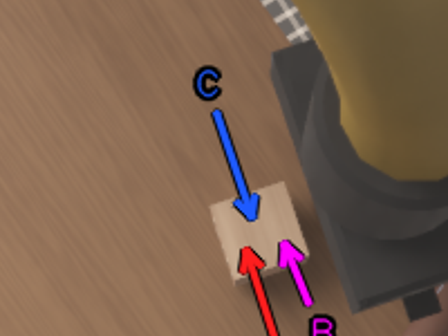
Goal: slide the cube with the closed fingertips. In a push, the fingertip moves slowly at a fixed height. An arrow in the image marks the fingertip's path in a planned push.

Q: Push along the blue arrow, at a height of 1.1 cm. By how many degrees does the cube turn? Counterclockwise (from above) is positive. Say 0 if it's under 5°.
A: 0
